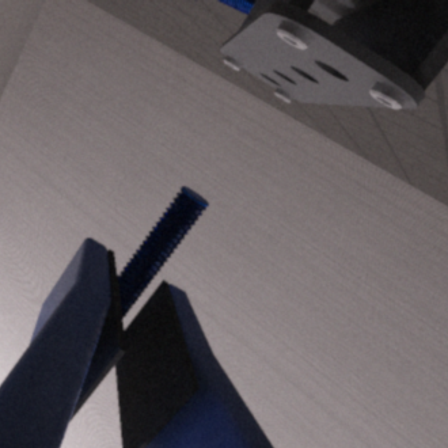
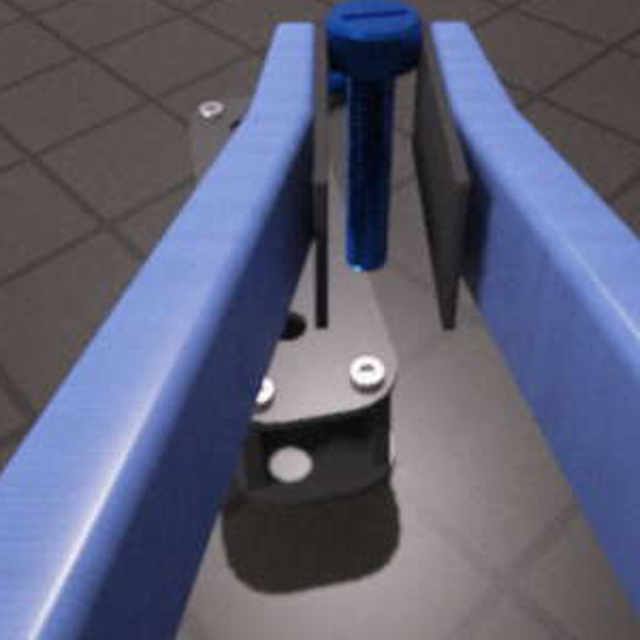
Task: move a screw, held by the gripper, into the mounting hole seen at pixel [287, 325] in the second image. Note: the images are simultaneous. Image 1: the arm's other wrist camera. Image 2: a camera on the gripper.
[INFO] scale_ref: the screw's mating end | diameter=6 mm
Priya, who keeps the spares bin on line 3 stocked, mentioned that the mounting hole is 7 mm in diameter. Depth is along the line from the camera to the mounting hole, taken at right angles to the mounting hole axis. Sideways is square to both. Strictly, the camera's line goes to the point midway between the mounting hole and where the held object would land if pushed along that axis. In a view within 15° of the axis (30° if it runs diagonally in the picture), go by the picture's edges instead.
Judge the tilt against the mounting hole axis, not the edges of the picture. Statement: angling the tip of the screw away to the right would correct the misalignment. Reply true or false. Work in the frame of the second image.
true

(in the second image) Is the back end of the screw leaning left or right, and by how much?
Right, 2°

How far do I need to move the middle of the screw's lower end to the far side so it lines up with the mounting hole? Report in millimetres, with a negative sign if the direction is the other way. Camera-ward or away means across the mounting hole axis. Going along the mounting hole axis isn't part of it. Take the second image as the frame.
14.4

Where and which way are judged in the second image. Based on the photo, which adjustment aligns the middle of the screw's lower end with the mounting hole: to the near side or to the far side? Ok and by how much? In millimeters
far side, 14.4 mm

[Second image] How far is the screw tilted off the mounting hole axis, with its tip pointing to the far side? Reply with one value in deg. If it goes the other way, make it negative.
-3

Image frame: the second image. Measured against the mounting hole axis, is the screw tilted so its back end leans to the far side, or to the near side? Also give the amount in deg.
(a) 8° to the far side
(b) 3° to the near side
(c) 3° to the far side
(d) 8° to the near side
c

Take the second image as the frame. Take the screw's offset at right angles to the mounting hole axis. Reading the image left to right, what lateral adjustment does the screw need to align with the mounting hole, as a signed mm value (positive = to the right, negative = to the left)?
-12.6 mm

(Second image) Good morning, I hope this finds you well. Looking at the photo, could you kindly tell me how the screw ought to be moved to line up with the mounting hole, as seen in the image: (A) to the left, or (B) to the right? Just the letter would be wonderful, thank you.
A
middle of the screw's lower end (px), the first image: (196, 195)
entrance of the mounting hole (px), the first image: (331, 70)
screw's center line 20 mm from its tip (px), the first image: (130, 284)
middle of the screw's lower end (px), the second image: (366, 259)
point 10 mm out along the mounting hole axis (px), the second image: (283, 283)
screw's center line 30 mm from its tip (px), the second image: (372, 65)
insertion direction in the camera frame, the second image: [0.05, 0.82, 0.57]
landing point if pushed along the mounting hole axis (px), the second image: (367, 391)
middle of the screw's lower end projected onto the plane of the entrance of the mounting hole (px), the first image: (305, 30)
